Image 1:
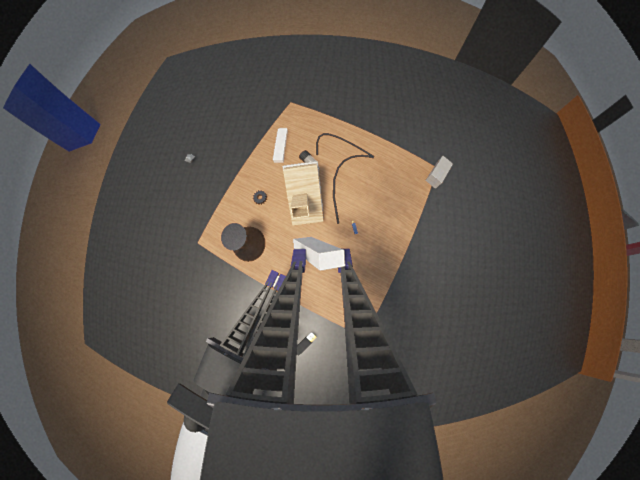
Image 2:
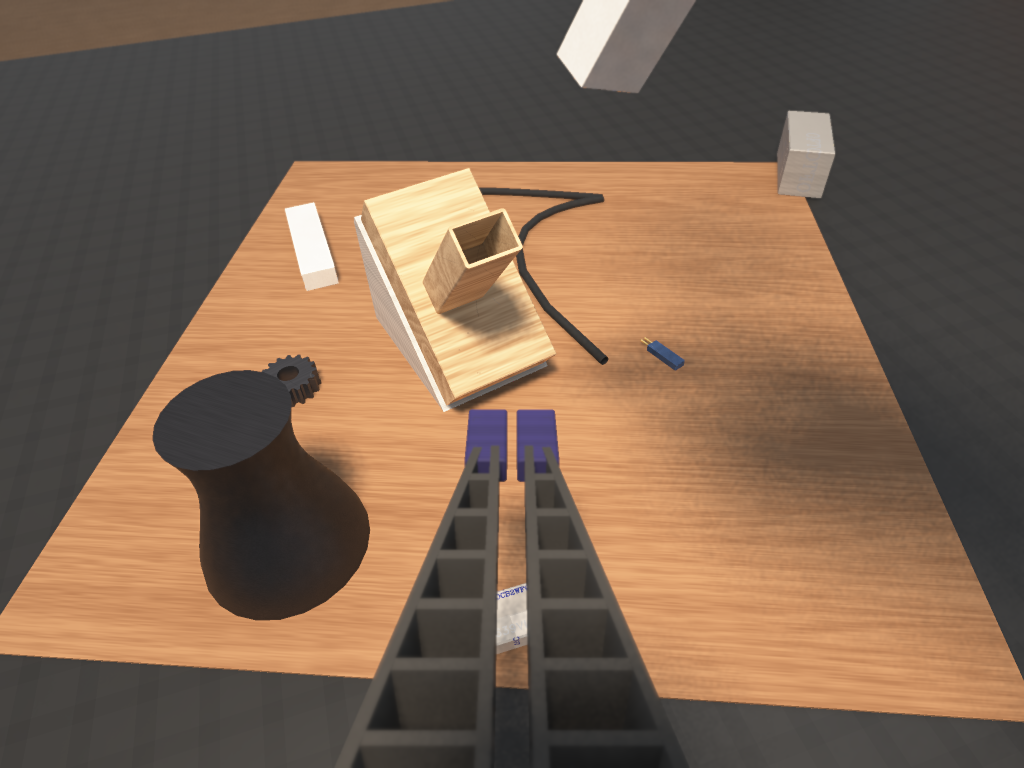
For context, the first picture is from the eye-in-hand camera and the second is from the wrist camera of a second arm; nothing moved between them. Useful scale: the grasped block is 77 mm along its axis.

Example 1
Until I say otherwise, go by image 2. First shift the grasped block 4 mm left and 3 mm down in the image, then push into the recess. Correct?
Not yet. Swing the grasped block's tail end 8.6° left and 23.7° down in the image, pivoting on its tip. Turn it 5.9° counterclockwise, as seen from its tail end. Then make that move, and guide it straight in.
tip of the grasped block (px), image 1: (302, 243)
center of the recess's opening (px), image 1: (299, 212)
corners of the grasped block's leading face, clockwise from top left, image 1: (293, 238), (311, 236), (312, 247), (294, 250)
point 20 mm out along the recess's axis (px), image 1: (299, 217)
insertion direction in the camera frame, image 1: [-0.07, -0.48, 0.88]
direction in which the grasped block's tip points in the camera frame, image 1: [-0.34, -0.13, 0.93]
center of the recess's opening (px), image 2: (486, 237)
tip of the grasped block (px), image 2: (597, 74)
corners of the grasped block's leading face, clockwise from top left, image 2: (556, 55), (613, 62), (637, 93), (581, 88)
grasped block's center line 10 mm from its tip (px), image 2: (619, 35)
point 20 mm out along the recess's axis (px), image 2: (500, 214)
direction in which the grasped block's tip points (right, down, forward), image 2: [-0.40, 0.55, 0.73]
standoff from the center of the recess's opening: 93 mm
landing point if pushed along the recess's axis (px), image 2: (495, 230)
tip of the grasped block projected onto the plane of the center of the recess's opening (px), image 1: (303, 210)

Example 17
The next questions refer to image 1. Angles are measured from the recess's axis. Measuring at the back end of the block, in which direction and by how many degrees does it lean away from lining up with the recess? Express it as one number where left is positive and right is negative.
-14.9°

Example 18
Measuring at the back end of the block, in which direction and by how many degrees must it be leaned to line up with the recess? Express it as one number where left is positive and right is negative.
+14.9°

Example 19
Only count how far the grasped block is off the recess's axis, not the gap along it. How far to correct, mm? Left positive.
4 mm
